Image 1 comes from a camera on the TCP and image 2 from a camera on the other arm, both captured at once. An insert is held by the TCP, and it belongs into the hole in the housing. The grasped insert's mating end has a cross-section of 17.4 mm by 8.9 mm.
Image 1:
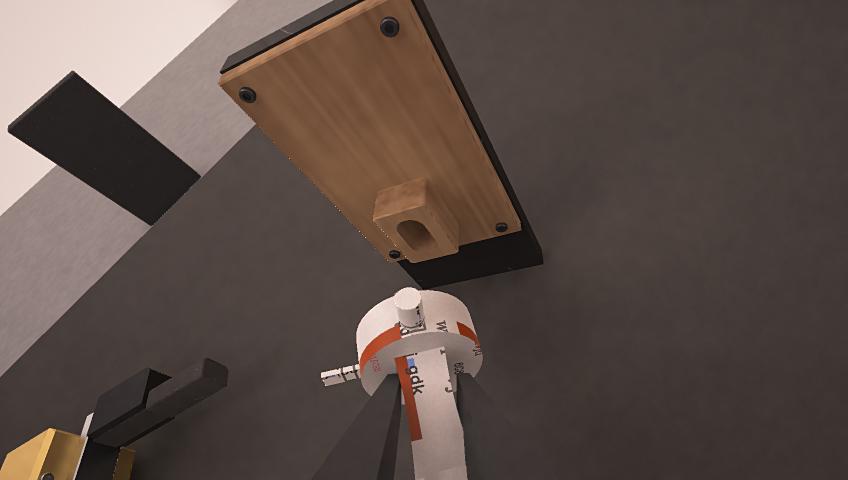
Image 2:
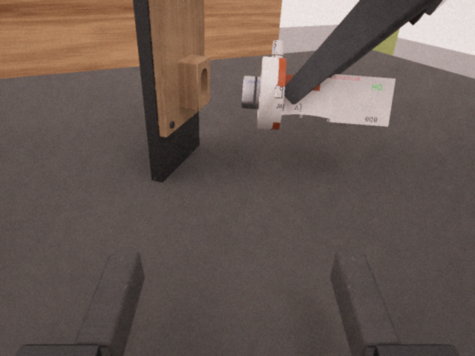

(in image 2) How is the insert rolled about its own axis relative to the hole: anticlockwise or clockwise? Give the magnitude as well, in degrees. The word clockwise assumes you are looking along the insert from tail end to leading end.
clockwise, 22°
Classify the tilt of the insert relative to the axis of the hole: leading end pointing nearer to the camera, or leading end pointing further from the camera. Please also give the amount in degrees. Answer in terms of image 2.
nearer, 15°
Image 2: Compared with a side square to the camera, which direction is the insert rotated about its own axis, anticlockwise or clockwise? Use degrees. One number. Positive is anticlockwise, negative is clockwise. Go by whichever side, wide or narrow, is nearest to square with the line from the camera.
-3
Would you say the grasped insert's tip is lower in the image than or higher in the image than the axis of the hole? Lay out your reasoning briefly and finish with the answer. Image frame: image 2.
Leading end at (242, 92), hole at (204, 84)
Gap along the axis ≈ 23.7 mm
Pushed straight in, it lands at (203, 86)
Its miss has a component of 2.2 px toward the bottom of the picture
Scale that way ≈ 1.81 px/mm
Offset = 2.2 / 1.81 = 1.2 mm
Answer: lower
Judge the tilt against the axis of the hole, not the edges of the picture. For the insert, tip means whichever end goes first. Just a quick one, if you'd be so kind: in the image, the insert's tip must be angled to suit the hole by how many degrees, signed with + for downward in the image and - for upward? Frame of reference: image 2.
-4°
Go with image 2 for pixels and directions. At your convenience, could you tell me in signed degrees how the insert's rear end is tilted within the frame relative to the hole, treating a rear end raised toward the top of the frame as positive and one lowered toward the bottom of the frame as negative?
+4°
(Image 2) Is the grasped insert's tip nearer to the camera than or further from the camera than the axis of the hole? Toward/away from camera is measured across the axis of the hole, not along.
nearer
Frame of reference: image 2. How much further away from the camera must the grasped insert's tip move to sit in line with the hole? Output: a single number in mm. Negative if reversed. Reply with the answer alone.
+1.4
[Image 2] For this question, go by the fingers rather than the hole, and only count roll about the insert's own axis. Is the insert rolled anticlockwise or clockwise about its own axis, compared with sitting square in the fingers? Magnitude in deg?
anticlockwise, 5°
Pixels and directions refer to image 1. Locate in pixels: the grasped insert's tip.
(408, 304)
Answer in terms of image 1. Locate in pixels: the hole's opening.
(417, 237)
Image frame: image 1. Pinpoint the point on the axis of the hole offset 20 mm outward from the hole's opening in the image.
(413, 291)
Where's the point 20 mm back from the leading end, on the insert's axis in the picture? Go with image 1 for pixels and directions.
(422, 367)
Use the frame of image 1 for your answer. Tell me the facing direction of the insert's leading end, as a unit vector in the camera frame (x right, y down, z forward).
[-0.20, -0.72, 0.67]
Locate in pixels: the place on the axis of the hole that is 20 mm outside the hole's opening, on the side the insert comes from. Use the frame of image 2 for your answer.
(237, 88)
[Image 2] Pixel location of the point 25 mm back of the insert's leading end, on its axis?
(288, 95)
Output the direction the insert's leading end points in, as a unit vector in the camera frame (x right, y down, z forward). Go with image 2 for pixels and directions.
[-1.00, -0.08, 0.02]
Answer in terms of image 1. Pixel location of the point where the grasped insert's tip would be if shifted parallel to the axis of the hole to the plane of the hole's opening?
(413, 239)
